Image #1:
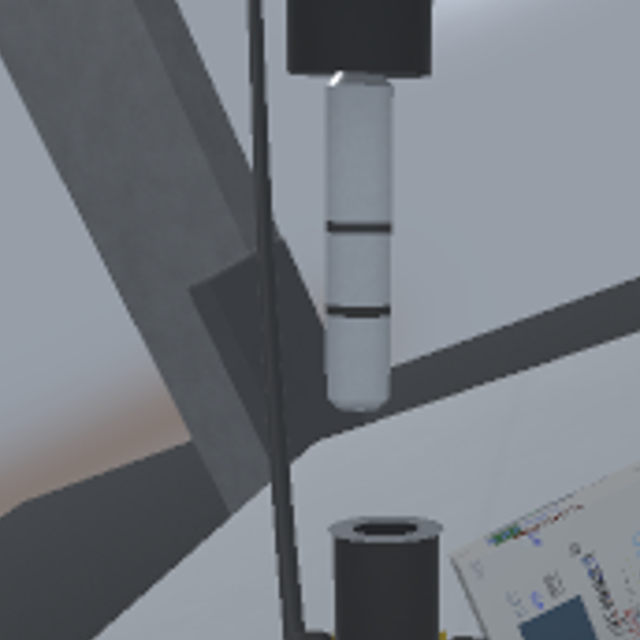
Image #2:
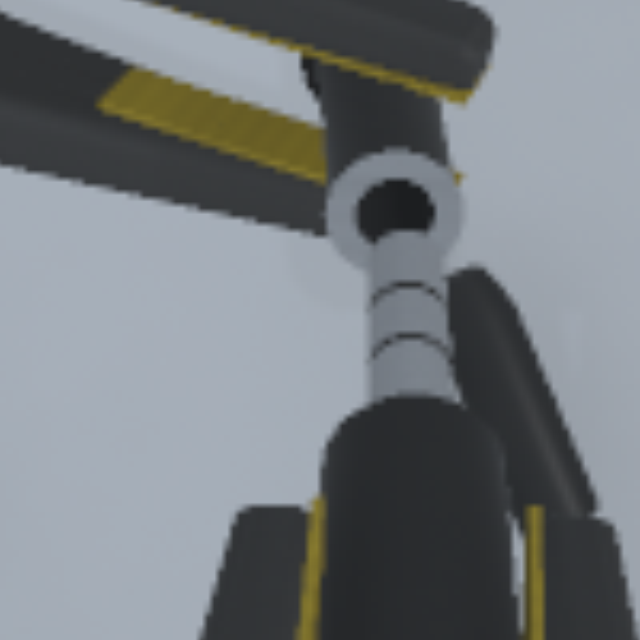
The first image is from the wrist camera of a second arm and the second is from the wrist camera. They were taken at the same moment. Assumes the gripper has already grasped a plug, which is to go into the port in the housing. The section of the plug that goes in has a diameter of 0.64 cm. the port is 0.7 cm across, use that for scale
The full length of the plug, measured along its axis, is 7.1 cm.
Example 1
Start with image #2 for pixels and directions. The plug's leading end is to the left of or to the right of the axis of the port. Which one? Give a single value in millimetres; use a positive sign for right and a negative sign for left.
0.4
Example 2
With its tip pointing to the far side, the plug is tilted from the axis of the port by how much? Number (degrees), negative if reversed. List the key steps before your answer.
If it were straight, the plug would be seen about 29° from end-on
It's seen about 30° from end-on
Its rear end leans 30 - 29 = 1° to the far side, so its tip points to the near side
So: -1
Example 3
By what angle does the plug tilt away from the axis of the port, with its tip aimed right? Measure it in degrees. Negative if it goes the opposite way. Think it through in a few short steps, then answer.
Tip at (406, 258)
30 mm back along its center line: (413, 471)
If it were straight, that would be at (434, 465)
The difference has a component of 22.2 px left
At about 14.01 px/mm, that's 22.2 / 14.01 = 1.6 mm
Its rear end leans asin(1.6 / 30) = 3° that way, so its tip points right
So: 3
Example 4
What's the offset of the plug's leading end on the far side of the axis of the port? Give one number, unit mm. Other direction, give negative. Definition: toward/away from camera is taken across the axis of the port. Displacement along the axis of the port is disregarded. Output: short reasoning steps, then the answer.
Image #2: tip at (406, 258), port at (394, 215)
Image #1: tip at (358, 406), port at (386, 528)
Let g be the gap along the axis, d the offset away from image #2's camera, and s the offset to the right in image #2
s ≈ 0.4 mm
In image #2 it looks 3.6 mm out along the axis: 0.47 g + 0.88 d = 3.6
In image #1 it looks 12.2 mm out along the axis: 0.97 g + 0.07 d + 0.22 s = 12.2
Solving: g = 12.7 mm, d = -2.7 mm
So: -2.7
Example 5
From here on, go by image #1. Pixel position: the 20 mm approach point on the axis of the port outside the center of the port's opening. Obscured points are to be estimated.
(383, 329)
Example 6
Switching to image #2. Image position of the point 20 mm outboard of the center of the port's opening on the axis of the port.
(410, 334)
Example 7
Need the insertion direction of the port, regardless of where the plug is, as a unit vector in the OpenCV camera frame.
[-0.09, -0.63, 0.77]
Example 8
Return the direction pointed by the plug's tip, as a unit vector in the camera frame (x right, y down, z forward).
[-0.04, -0.64, 0.77]
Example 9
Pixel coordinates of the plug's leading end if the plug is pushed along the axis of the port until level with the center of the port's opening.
(396, 186)
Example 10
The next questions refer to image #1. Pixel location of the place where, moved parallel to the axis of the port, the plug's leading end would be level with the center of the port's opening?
(360, 529)
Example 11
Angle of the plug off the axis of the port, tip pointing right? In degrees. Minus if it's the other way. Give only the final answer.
-1
